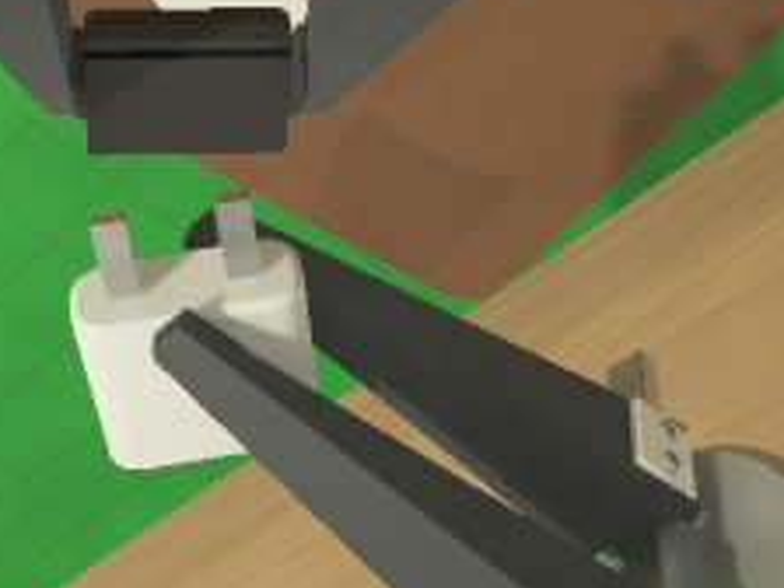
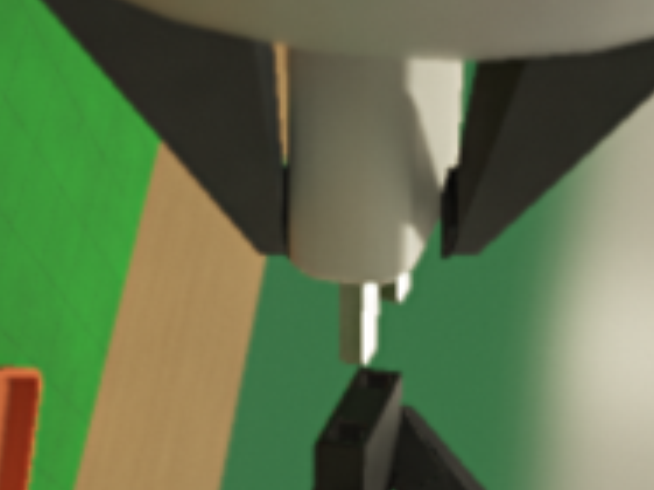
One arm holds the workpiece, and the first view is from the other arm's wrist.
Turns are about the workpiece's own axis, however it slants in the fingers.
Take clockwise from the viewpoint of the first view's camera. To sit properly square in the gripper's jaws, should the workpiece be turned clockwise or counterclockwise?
Clockwise
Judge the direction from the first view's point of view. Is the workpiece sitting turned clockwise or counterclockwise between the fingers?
Counterclockwise
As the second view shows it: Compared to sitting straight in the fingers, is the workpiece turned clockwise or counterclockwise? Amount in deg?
Clockwise, 17 deg
